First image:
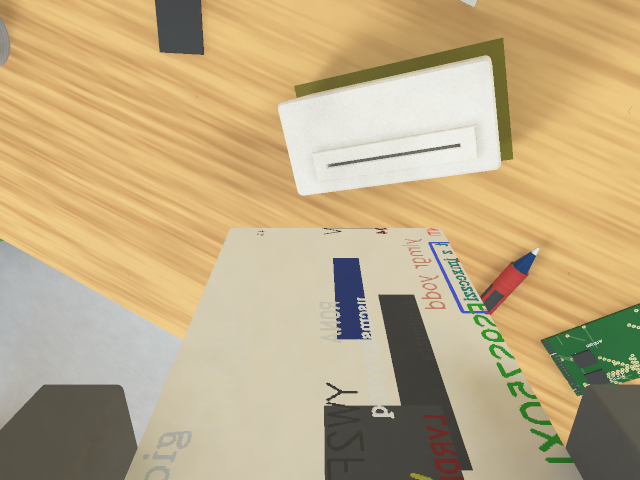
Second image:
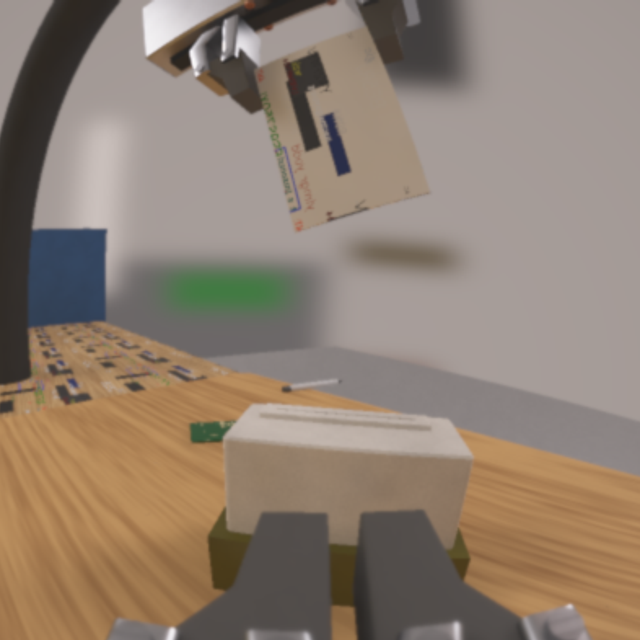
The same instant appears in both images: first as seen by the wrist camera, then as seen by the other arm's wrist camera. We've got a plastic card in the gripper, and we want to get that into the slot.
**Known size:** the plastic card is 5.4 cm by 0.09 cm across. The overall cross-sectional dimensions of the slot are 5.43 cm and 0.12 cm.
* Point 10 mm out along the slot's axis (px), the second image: (347, 389)
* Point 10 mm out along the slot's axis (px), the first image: (385, 161)
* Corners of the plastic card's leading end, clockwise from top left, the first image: (235, 227), (435, 227), (434, 230), (236, 230)

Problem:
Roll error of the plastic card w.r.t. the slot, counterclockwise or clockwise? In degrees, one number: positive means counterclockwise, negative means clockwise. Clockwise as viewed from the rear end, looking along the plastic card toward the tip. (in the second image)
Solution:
-13

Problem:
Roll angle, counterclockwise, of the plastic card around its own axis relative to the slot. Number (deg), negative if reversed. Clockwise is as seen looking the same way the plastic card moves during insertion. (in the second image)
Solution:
-13

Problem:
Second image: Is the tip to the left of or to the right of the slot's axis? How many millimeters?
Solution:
Right, 0.5 mm
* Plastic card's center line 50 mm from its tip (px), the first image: (344, 358)

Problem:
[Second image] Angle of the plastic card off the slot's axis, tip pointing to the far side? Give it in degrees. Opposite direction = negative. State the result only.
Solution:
-7

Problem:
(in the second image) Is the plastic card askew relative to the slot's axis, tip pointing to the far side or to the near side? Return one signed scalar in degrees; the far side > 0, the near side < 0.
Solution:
-7

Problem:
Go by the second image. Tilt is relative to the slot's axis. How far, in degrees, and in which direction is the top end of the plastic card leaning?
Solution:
17° to the left

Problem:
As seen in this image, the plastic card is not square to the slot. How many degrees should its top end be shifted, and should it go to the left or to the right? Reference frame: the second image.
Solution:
17 degrees, to the right
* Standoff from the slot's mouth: 77.5 mm
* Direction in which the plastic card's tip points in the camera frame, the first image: [0.00, -0.44, 0.90]
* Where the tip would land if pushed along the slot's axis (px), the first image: (390, 161)
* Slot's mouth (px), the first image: (390, 156)
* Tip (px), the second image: (360, 211)
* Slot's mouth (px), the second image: (345, 414)
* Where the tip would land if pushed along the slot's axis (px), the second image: (347, 412)

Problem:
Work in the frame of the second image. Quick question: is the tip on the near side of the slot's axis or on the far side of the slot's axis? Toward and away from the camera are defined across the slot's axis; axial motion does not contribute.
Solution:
Far side

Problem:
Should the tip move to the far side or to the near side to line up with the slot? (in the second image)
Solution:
Near side
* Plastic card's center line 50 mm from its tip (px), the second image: (328, 105)
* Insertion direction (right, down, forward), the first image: [0.31, -0.37, 0.87]
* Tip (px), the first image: (335, 229)

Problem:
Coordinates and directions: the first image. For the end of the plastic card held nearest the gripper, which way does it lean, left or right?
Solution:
right

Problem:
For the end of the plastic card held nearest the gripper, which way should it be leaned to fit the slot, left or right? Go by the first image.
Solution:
left

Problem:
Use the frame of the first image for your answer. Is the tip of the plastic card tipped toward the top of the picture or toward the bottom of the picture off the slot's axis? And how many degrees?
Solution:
Up, 3°

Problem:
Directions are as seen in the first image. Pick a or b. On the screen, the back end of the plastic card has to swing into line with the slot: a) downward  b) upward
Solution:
b
